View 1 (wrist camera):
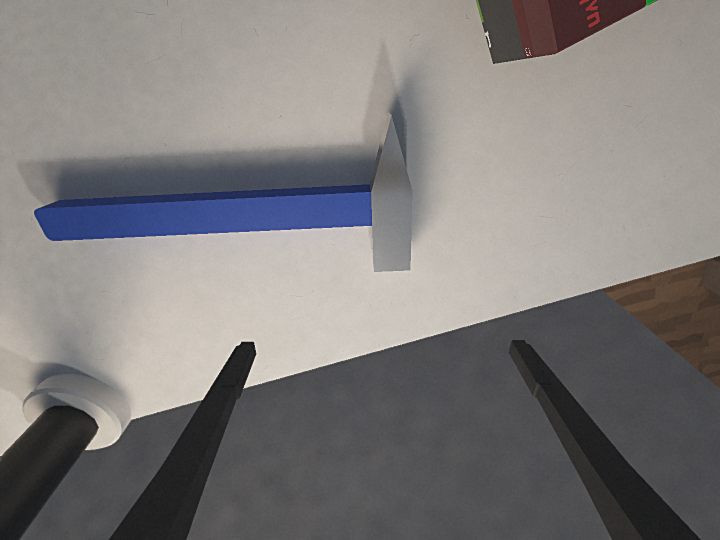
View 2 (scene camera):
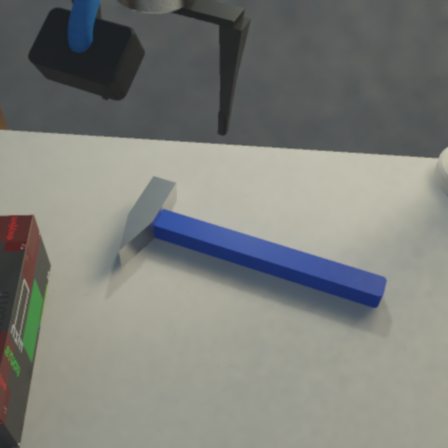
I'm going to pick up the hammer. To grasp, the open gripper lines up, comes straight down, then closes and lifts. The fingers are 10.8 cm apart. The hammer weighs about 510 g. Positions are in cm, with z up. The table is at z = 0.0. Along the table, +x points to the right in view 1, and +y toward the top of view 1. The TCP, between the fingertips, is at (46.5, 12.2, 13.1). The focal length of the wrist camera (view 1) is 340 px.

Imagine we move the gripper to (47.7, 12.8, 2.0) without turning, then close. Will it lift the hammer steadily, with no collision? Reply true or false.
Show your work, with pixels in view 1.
Open fingertips: (312, 235) and (465, 234)
Their height above the table: 2.0 cm
Way in: clear.
The fingers overlap it by 0.6 cm from their tips.
Width at the pads: 2.6 cm
Once gripped, the pads press on it head-on.
Weight: about 510 g
Center of mass: (366, 210), 2.3 cm horizontally from the middle of where it's gripped
The pads can hold that.
Answer: true

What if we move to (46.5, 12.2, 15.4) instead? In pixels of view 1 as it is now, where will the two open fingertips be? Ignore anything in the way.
(238, 391) and (535, 390)

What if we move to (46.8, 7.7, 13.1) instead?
(274, 419) and (495, 417)

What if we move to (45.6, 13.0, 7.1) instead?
(265, 266) and (455, 265)

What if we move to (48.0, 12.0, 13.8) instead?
(288, 365) and (552, 363)

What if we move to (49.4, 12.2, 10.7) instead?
(327, 314) and (549, 313)

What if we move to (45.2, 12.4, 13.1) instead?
(223, 345) and (478, 343)

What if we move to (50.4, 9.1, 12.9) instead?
(348, 396) and (576, 394)

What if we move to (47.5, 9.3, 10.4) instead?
(293, 356) and (495, 355)
